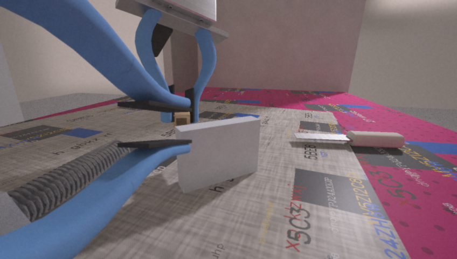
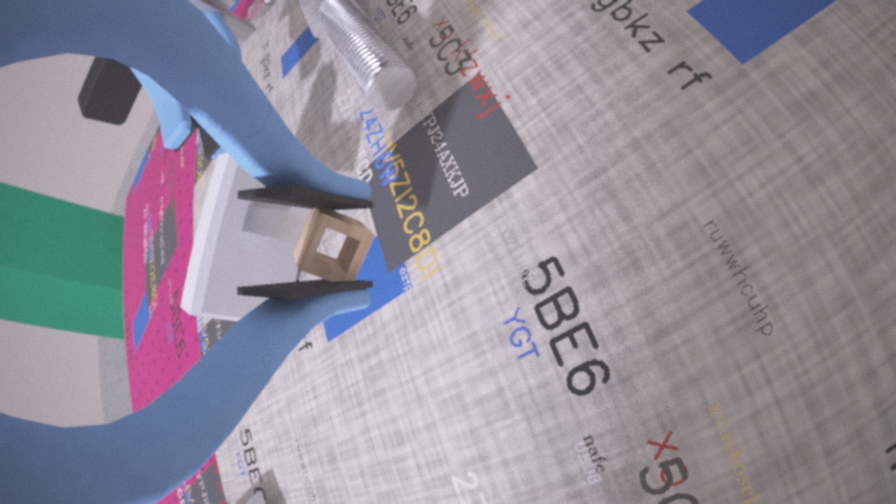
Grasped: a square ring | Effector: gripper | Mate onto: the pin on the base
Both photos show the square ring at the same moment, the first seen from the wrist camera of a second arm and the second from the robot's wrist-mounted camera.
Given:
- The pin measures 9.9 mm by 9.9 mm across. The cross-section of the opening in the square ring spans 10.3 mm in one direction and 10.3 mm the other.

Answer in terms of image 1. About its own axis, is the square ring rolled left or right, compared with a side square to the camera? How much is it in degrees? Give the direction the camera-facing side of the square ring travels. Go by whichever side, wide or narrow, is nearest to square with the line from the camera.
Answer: 2.8° right
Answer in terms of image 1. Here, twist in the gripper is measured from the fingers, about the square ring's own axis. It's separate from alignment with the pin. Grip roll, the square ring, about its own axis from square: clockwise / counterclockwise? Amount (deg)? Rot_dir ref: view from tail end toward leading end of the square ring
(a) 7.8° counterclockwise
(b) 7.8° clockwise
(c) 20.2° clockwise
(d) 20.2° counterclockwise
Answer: c
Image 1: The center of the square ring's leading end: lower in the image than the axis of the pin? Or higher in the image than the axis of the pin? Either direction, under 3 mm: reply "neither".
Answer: neither
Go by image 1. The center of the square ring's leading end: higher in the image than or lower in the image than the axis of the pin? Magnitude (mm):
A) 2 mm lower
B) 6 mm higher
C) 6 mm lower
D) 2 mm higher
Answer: D
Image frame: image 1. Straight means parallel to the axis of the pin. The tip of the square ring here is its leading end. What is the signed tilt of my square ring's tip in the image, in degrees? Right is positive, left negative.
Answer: -15.7°
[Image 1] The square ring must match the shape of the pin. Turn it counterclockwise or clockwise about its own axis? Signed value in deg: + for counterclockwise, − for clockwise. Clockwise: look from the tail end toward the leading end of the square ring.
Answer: 2.6
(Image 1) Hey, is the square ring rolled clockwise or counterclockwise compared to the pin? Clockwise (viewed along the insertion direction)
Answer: Clockwise
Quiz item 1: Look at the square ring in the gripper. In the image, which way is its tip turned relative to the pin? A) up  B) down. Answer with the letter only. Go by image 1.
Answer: B
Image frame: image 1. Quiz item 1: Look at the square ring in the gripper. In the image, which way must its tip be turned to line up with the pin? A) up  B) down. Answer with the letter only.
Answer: A
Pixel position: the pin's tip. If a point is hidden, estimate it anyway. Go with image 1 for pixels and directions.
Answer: (190, 131)
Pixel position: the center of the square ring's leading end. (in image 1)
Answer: (181, 122)
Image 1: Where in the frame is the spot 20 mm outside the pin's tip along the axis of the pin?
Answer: (182, 125)
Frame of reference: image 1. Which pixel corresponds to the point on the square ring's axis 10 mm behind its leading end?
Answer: (181, 116)
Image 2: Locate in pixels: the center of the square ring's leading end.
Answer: (327, 237)
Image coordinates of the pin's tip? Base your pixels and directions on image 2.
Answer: (289, 227)
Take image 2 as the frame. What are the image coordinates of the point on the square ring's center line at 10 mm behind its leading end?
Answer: (333, 247)
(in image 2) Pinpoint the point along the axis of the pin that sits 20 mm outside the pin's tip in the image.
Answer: (322, 234)
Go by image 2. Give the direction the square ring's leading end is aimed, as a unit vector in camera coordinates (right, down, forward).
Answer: [-0.42, -0.30, 0.86]
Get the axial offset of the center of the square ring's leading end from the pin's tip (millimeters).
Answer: 26
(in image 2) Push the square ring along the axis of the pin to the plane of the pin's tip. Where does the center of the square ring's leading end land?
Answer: (284, 228)
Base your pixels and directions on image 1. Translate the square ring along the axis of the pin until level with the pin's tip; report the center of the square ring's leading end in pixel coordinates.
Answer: (191, 129)
